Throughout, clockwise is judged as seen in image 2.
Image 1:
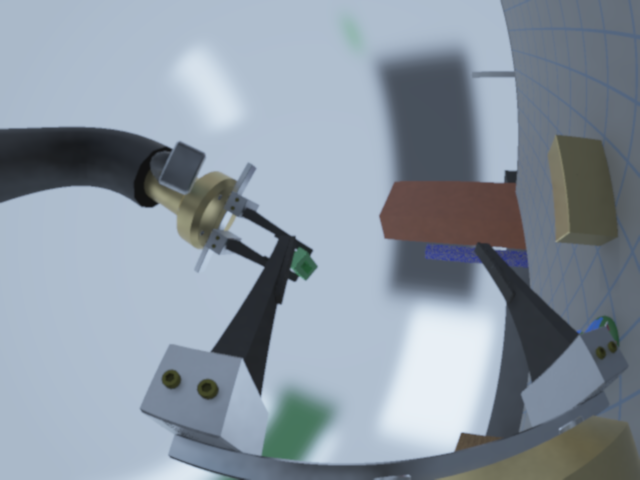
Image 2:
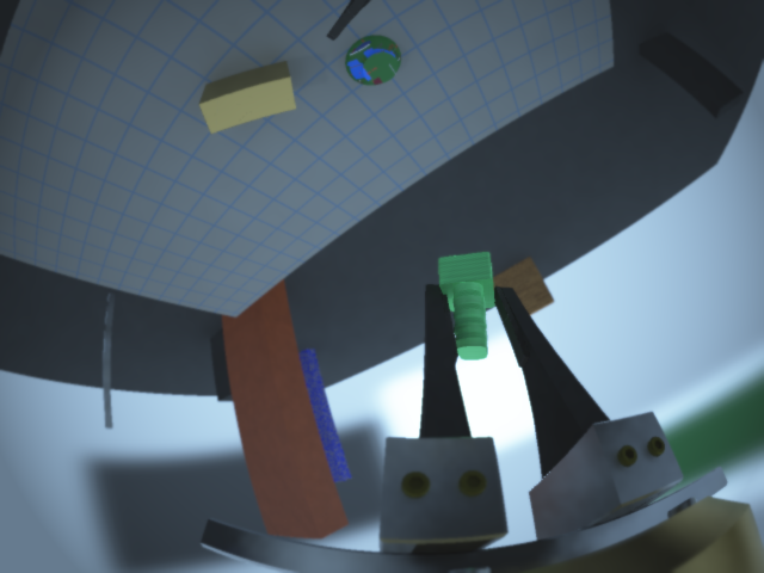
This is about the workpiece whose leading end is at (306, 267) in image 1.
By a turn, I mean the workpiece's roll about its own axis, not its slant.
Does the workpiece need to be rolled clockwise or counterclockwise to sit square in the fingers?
Clockwise
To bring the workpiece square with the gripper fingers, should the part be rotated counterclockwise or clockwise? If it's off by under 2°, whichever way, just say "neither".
Clockwise
